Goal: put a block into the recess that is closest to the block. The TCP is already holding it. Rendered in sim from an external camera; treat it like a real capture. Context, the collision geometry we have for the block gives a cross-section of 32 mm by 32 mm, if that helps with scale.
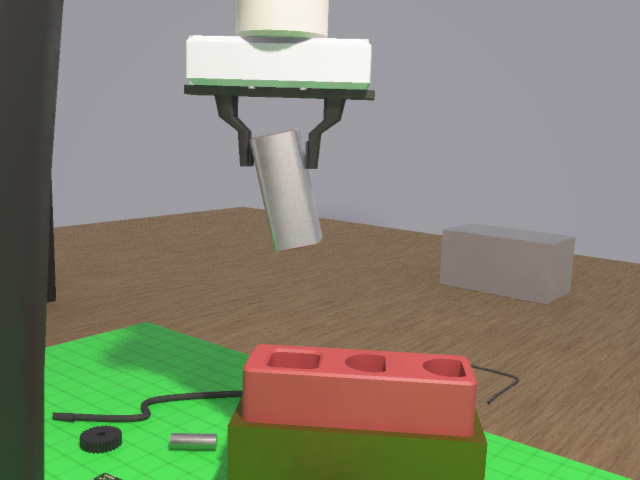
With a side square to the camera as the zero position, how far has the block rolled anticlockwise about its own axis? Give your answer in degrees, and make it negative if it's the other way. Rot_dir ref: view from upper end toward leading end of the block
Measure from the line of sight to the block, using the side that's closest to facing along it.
-8
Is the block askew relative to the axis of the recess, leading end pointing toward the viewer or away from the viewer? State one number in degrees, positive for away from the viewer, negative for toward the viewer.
-2
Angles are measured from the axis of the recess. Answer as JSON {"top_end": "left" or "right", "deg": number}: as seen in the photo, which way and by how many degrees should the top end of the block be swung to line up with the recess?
{"top_end": "right", "deg": 14}
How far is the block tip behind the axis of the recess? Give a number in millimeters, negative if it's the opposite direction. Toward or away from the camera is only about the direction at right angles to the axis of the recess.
+7.4
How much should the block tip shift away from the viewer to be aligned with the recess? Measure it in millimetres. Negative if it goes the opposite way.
-7.4
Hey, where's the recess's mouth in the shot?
[294, 358]
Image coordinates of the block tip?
[299, 245]
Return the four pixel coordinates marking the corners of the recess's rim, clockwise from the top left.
[273, 348], [321, 351], [317, 368], [265, 365]
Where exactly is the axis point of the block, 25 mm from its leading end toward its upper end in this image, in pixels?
[291, 210]
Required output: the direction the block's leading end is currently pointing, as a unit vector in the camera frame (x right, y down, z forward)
[0.20, 0.97, 0.14]
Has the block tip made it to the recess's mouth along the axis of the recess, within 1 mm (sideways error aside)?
No
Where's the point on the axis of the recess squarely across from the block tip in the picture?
[297, 247]
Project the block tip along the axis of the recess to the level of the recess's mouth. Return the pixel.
[296, 354]
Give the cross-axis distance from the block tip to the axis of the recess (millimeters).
7.5 mm
